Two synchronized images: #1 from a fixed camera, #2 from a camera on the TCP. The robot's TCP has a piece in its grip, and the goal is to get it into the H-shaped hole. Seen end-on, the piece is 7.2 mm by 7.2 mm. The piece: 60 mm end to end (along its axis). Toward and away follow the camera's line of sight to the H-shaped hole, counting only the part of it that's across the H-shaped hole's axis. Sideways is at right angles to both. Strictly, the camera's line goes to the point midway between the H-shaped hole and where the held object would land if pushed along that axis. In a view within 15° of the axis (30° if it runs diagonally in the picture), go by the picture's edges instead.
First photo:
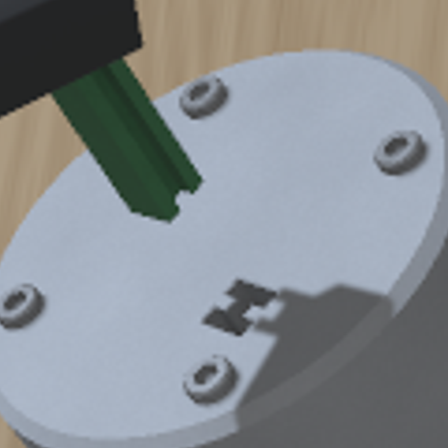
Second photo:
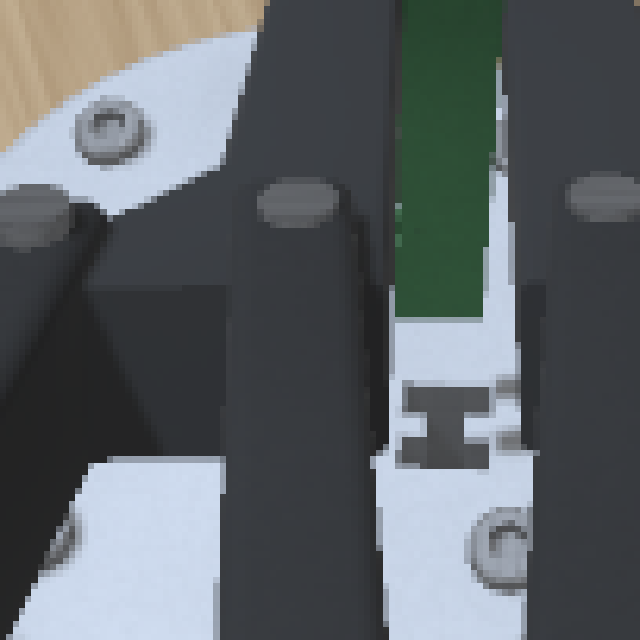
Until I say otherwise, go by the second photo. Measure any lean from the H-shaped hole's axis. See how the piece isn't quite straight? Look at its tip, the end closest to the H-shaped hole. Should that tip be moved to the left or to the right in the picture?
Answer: Right
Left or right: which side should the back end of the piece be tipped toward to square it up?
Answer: Left
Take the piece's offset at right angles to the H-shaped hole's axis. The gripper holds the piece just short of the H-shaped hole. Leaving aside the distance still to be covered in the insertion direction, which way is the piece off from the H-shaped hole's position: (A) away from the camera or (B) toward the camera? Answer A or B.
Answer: A
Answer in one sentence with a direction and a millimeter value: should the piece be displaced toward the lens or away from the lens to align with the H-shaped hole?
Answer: It should be displaced 0.8 mm toward the lens.
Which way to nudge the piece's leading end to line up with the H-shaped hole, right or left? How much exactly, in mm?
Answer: right, 0.5 mm
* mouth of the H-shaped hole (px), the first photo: (239, 306)
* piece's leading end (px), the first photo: (167, 196)
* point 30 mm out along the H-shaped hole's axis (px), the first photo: (128, 146)
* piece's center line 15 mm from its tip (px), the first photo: (112, 114)
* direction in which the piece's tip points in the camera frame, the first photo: [0.41, 0.68, 0.61]
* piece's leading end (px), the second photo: (438, 280)
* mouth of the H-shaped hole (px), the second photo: (446, 424)
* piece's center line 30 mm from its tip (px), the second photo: (450, 43)
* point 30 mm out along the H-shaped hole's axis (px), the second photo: (443, 213)
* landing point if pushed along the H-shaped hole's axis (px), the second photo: (440, 416)
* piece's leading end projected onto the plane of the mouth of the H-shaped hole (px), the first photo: (239, 301)
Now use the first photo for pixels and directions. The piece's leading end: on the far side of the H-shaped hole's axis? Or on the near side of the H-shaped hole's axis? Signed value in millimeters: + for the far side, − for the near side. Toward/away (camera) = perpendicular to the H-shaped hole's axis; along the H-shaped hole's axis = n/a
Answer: 0.8
